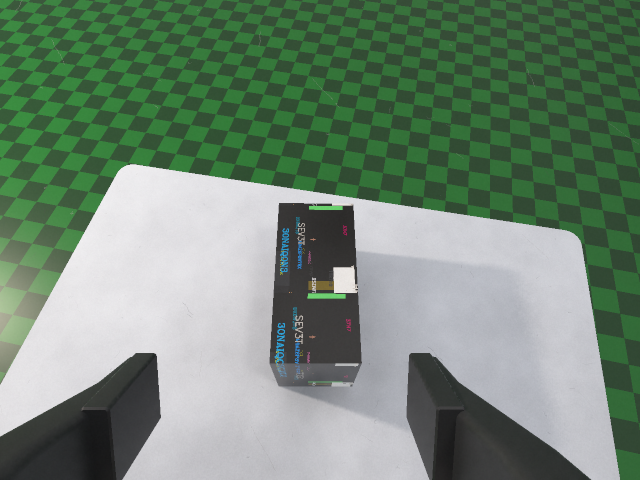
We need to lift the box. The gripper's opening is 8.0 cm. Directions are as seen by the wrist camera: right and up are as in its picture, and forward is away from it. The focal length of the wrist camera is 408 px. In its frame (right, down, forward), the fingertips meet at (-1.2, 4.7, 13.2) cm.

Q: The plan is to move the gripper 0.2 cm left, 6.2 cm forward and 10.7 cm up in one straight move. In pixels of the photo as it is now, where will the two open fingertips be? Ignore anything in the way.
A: (207, 113) and (375, 114)

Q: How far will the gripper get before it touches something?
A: All the way
